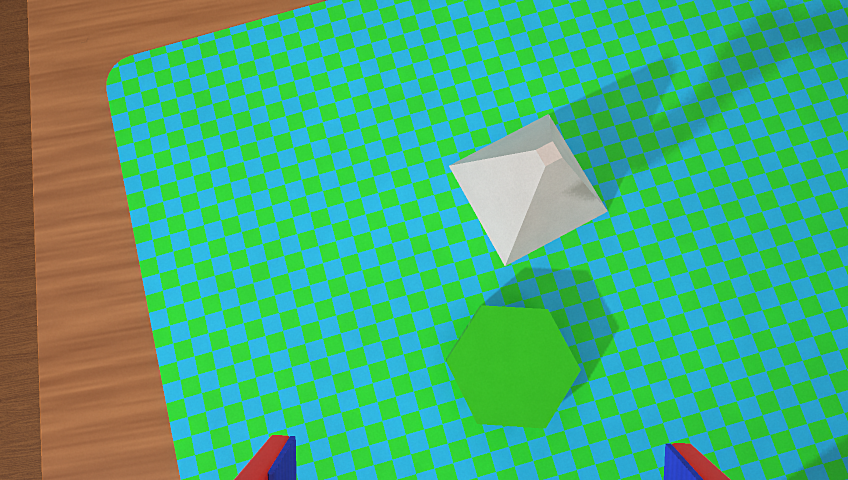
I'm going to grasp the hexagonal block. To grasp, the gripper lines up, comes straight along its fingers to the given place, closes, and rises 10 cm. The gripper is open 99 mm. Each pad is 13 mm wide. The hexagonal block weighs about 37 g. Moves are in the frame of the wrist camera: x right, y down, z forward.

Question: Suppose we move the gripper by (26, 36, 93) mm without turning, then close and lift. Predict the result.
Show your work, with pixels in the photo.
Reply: Open fingertips: (403, 450) and (624, 455)
Their height above the table: 6 mm
Way in: clear.
Between the pads: nothing. They close 7 mm to the side of it.
Answer: The fingers miss it, and close on air.
